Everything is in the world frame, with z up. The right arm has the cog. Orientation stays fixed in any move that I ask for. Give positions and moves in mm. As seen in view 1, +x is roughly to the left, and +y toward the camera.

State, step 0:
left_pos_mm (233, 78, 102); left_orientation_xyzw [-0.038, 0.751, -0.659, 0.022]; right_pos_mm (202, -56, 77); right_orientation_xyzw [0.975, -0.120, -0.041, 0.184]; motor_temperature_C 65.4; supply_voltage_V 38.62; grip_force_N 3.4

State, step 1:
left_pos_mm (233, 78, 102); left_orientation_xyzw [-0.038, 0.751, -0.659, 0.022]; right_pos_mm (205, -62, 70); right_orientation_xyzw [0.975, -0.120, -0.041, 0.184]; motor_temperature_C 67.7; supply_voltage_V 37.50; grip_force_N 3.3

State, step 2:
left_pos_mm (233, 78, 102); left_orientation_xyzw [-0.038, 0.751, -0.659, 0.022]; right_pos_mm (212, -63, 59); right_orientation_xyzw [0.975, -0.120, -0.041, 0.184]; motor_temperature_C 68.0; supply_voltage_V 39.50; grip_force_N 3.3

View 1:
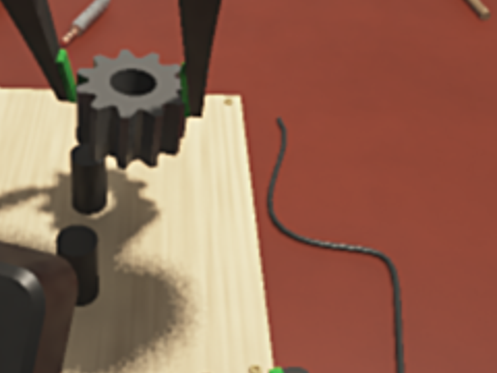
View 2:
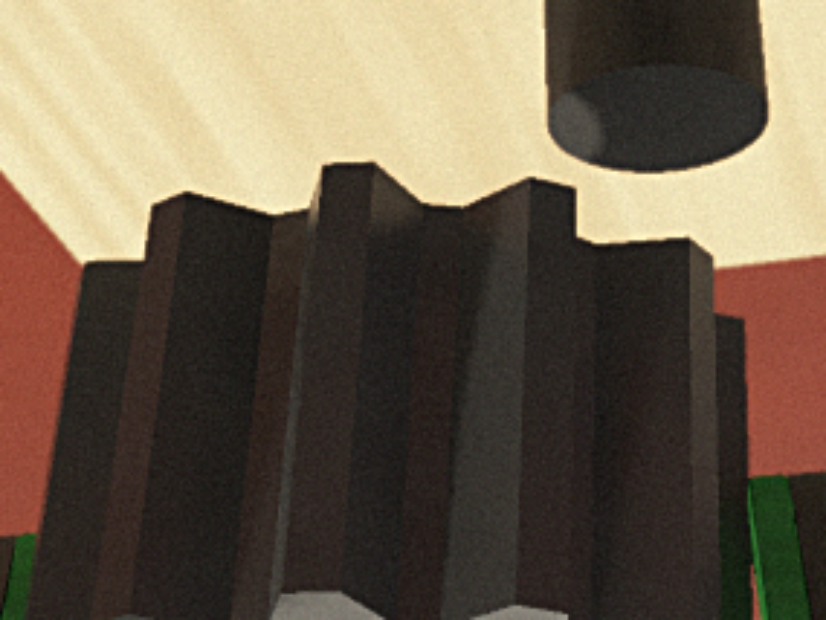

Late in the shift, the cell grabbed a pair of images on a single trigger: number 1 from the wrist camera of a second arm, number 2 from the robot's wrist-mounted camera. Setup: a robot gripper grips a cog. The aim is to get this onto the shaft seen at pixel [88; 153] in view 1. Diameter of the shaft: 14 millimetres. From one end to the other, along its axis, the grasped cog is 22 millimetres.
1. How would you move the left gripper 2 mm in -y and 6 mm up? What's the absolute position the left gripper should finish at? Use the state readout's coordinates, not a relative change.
(233, 76, 108)
